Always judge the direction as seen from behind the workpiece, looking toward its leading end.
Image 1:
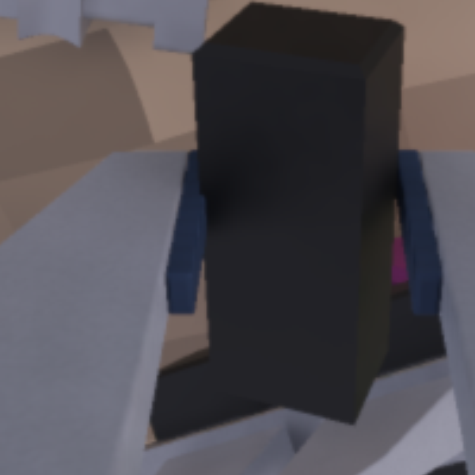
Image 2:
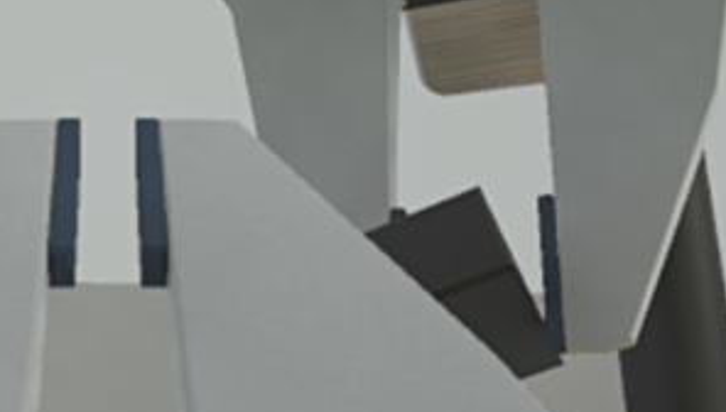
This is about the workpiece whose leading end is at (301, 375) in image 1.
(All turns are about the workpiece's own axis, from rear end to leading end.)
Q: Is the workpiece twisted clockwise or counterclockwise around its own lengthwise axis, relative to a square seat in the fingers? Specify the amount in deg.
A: 19.9° clockwise
